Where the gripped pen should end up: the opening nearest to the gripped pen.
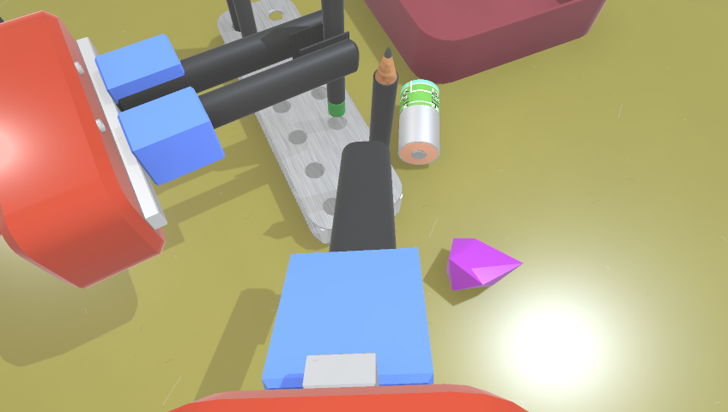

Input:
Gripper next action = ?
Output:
It's lined up and straight, so push it straight in.

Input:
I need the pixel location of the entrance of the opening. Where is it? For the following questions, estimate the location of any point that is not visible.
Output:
(337, 121)

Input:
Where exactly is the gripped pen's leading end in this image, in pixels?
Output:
(336, 111)

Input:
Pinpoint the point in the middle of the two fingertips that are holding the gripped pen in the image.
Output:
(343, 38)

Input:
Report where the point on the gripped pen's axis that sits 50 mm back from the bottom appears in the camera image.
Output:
(334, 47)

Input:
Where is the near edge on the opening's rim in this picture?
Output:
(337, 128)

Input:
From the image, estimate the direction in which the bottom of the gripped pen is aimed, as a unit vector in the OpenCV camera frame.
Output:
[-0.03, 0.47, 0.88]

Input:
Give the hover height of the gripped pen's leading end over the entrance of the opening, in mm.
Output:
9.9 mm

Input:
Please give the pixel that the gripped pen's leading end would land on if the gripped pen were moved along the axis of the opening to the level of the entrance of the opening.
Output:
(337, 121)
